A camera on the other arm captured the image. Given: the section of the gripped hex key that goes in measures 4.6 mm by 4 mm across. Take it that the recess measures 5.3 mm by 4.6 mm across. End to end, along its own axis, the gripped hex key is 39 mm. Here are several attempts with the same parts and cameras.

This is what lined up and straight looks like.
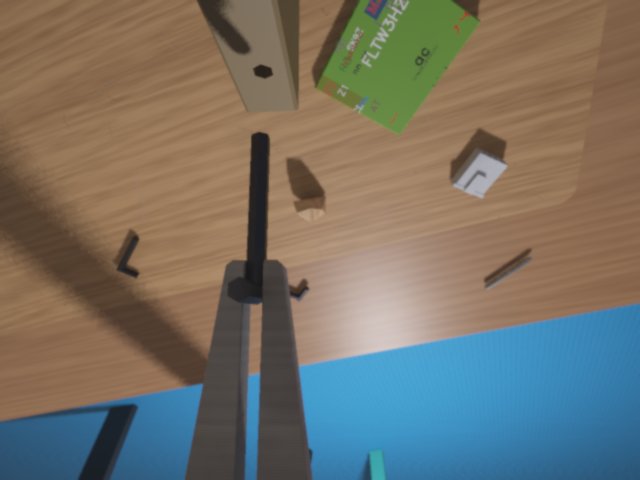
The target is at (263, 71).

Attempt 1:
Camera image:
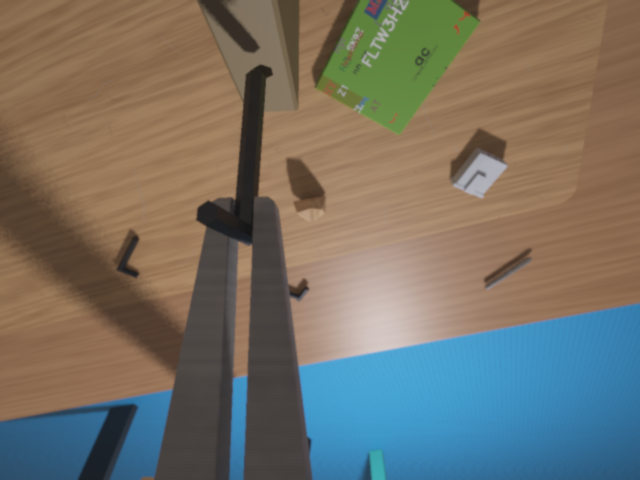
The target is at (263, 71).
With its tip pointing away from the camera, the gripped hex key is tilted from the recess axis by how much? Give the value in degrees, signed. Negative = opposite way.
1
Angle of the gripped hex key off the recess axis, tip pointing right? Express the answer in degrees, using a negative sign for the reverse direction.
2
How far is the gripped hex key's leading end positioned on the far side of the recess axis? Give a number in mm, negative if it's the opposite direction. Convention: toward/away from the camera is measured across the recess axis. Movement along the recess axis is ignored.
-6

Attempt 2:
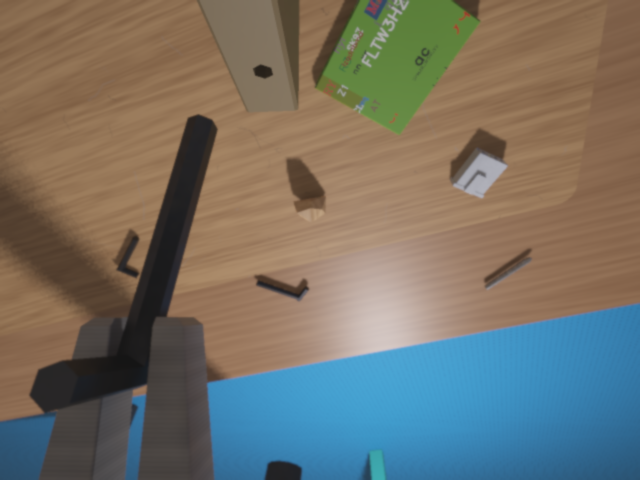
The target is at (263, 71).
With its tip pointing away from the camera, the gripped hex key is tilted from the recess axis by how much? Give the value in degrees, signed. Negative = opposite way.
1
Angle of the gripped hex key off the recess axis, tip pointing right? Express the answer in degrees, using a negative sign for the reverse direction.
10
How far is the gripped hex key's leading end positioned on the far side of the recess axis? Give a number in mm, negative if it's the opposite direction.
-24
